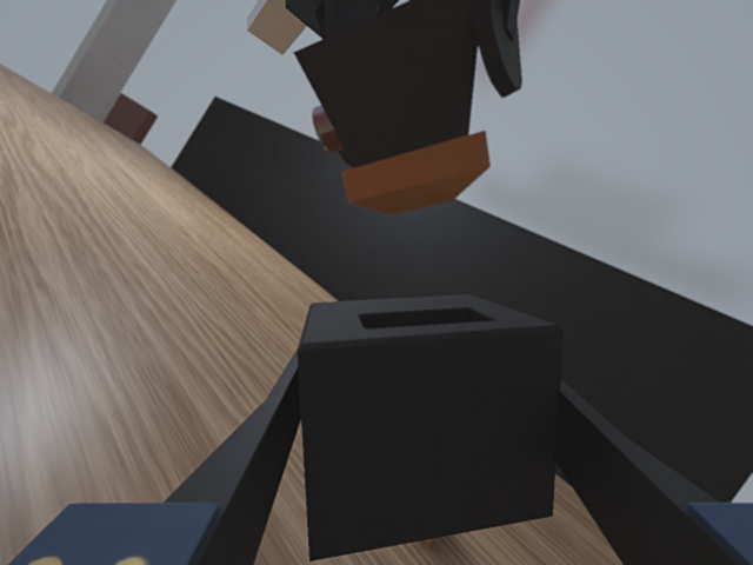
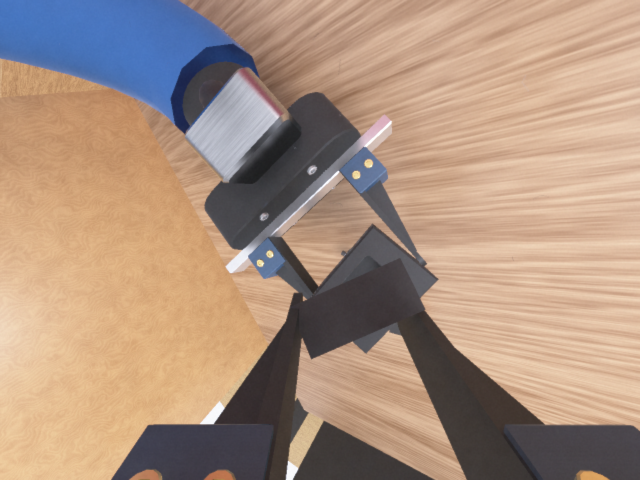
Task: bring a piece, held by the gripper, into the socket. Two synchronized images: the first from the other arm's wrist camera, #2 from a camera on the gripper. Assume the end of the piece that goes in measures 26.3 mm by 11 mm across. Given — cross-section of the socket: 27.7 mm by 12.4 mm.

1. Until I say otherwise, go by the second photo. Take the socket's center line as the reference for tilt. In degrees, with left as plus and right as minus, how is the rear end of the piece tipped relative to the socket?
-5°
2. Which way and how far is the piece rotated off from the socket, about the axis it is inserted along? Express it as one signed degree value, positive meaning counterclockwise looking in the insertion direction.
-25°
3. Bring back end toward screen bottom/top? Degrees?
Toward screen bottom, 11°
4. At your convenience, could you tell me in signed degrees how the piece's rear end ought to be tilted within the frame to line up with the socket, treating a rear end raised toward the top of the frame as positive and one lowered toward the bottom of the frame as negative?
-11°
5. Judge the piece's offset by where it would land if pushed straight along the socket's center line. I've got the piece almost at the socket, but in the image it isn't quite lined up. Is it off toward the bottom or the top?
top
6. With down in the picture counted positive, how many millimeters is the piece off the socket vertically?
-2.3 mm
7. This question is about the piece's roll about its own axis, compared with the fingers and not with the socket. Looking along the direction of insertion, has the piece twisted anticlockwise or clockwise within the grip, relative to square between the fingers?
anticlockwise
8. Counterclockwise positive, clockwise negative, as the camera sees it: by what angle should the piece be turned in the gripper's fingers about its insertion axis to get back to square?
-24°
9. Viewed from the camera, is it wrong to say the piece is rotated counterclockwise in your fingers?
No
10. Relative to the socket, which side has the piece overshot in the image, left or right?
Left
